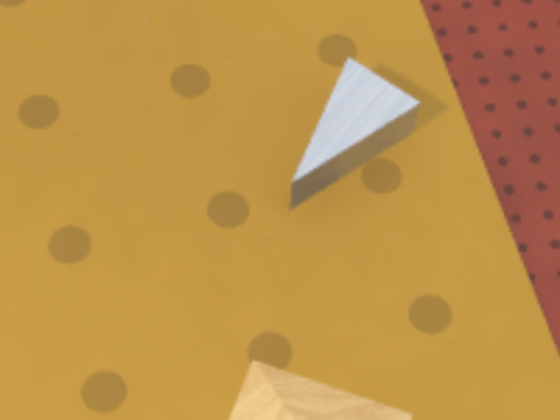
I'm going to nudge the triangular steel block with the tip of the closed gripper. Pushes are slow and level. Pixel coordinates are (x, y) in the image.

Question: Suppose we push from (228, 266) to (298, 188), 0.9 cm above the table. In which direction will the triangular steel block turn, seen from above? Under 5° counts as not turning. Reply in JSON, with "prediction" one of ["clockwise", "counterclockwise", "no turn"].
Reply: {"prediction": "no turn"}
